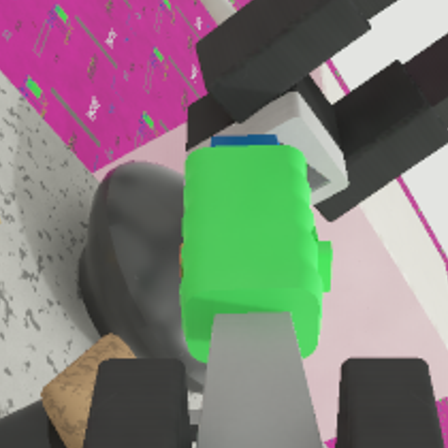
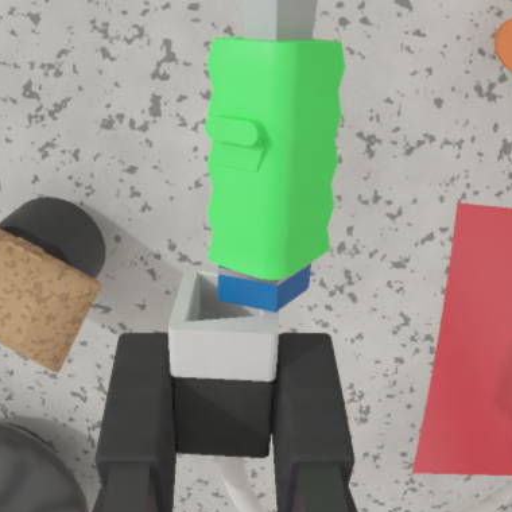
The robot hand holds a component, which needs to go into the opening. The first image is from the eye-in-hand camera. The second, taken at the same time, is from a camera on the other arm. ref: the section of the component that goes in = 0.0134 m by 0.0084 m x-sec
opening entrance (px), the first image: (266, 182)
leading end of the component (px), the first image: (244, 158)
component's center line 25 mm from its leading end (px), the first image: (249, 265)
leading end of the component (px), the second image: (268, 292)
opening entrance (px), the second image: (227, 295)
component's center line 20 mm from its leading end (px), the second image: (274, 160)
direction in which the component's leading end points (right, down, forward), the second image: [-0.01, 0.78, 0.62]
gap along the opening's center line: 0.8 mm
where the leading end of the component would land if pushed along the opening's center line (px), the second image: (268, 297)
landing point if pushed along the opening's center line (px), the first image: (244, 155)

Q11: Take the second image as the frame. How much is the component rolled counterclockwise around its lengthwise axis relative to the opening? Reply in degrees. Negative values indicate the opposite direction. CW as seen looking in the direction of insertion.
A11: -33

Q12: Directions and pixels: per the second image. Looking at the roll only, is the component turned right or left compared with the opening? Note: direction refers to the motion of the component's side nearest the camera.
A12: left

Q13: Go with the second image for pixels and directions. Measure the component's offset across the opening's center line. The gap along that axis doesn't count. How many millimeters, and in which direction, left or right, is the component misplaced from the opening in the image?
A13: 6.0 mm, right

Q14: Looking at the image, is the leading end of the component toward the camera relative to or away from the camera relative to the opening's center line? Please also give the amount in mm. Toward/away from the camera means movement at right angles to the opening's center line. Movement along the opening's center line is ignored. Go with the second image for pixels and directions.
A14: 0.1 mm toward

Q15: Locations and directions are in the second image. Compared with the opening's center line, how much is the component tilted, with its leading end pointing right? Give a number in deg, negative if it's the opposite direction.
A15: 0
